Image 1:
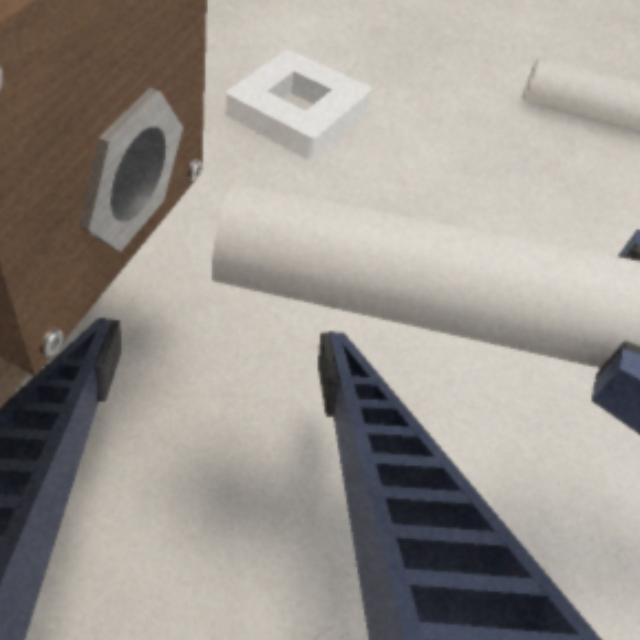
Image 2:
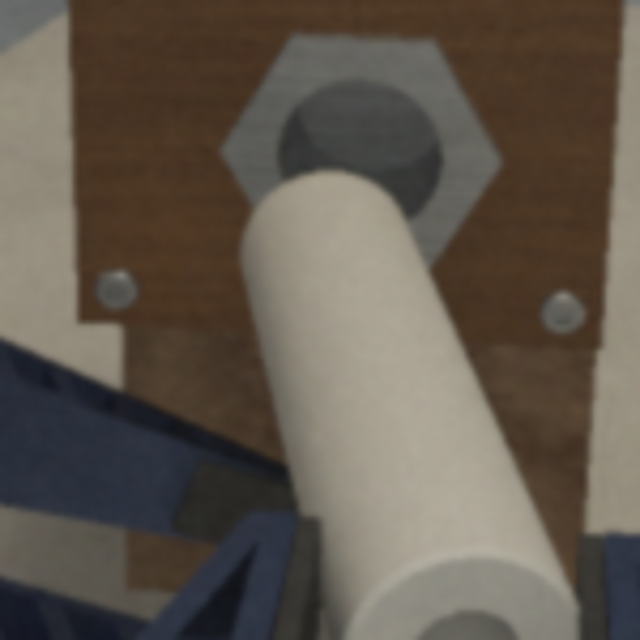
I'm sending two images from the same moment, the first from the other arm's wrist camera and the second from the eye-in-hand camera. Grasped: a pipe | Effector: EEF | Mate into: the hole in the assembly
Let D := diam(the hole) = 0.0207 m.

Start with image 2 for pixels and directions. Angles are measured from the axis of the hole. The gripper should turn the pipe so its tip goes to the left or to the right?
So the tip goes to the right.

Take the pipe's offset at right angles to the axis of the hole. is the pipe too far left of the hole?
yes

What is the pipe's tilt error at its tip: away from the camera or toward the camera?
The tip is off by 4° away from the camera.

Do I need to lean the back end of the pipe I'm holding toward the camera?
No.

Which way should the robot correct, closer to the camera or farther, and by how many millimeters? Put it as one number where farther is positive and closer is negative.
-4 mm

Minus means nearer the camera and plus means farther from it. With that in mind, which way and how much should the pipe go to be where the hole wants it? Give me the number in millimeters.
-4 mm

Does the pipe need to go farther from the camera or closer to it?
Closer to the camera, by 4 mm.
